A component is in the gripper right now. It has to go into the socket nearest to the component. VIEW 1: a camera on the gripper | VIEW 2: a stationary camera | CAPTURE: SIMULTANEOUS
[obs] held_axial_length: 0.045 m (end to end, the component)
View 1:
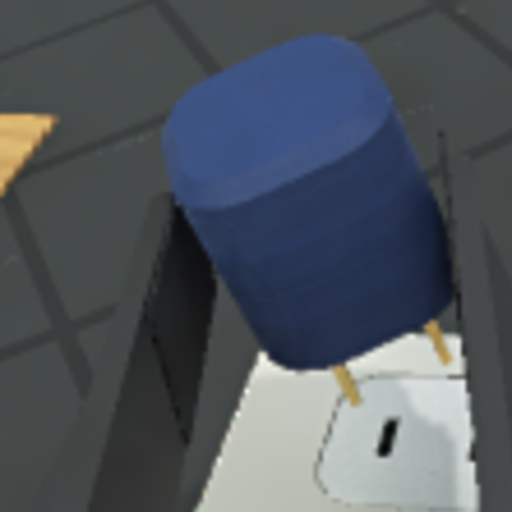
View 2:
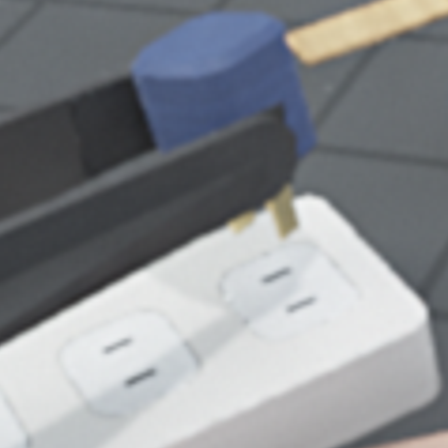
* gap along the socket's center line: 14.4 mm

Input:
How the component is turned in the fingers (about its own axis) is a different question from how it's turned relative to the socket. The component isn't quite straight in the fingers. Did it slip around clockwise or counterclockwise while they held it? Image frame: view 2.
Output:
It slipped around counterclockwise, 15 degrees.

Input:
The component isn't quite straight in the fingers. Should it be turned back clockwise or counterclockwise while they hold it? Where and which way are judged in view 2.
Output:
It should be turned back clockwise, 15 degrees.
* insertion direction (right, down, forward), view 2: [0.09, 0.77, 0.64]

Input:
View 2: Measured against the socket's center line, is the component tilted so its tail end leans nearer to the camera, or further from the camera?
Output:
further

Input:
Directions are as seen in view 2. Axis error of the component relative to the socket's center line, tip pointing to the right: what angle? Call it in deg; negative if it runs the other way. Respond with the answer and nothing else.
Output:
3
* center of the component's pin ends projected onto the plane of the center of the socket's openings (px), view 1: (412, 440)
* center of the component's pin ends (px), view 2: (267, 231)
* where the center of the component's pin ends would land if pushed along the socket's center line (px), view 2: (281, 284)

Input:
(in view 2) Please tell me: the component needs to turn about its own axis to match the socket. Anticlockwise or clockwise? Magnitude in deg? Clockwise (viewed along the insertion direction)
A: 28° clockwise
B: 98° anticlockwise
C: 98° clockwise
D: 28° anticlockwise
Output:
A

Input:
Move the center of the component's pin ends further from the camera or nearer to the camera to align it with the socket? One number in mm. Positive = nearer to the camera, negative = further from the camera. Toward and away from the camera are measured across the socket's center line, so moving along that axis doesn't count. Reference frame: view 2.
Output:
2.5
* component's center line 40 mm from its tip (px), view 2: (212, 58)
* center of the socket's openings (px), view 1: (433, 439)
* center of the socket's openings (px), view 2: (288, 289)
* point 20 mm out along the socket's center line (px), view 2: (269, 215)
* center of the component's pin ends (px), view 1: (397, 372)
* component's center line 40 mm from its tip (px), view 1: (279, 135)
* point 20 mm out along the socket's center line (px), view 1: (413, 341)

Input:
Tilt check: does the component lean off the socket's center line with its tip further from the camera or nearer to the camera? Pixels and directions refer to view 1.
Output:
nearer
